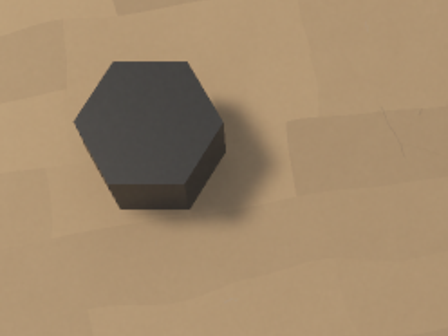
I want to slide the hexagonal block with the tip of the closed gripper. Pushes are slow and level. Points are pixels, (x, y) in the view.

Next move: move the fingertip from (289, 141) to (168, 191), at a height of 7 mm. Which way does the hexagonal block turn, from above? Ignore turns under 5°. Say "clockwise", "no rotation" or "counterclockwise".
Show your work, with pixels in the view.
In the view, it goes mostly left.
The center of mass is at (152, 137). Projected to the push's height, it's at (153, 141).
The push's line passes below the center of mass.
Pushing left, below the center of mass, turns it clockwise.
Answer: clockwise
